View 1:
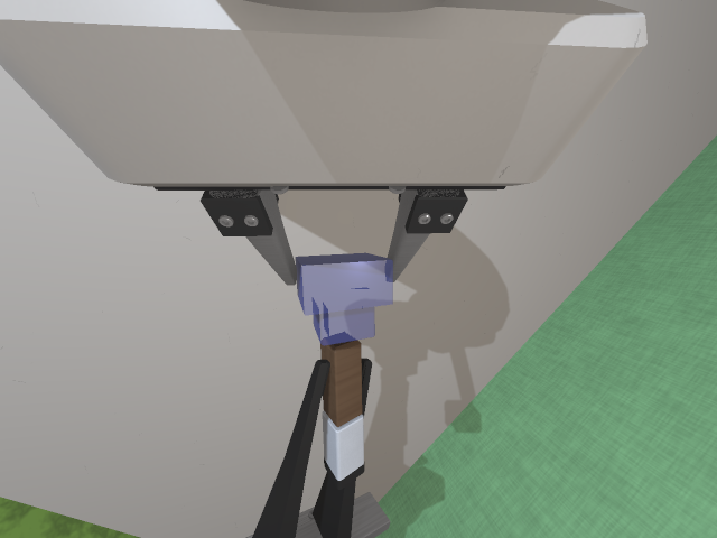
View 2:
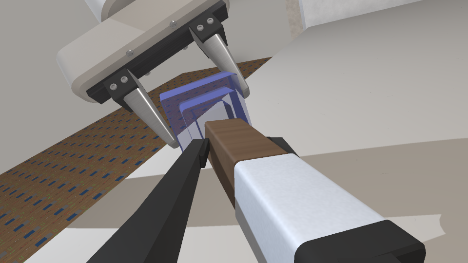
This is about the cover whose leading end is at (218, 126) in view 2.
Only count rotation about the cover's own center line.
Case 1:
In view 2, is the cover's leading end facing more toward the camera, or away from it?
toward
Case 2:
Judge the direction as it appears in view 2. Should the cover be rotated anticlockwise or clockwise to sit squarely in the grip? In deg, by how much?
15 degrees anticlockwise
